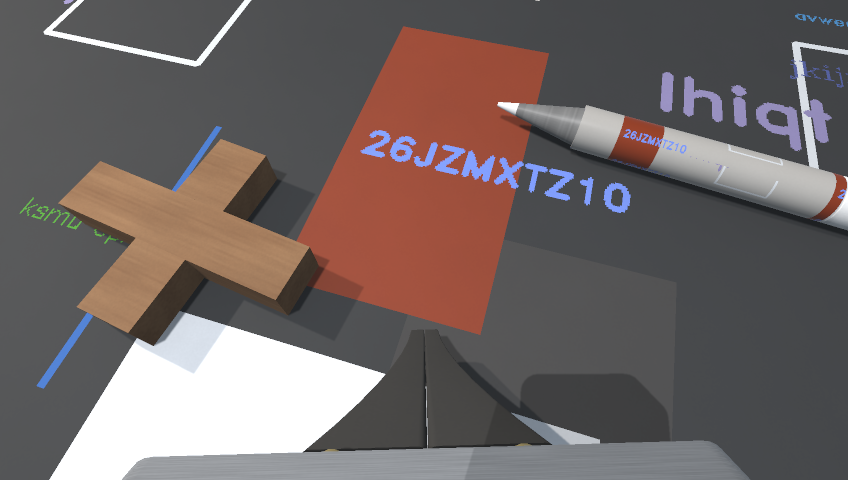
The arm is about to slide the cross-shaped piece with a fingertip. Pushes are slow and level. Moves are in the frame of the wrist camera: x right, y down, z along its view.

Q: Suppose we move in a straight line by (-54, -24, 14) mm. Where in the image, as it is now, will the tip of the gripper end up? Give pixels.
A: (273, 272)

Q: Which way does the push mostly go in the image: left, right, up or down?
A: left

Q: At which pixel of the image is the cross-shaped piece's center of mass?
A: (189, 234)

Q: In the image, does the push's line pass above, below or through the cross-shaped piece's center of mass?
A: Through it

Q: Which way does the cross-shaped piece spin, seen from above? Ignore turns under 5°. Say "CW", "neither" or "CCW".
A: neither

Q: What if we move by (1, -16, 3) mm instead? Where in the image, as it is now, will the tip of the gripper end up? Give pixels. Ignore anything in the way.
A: (428, 299)
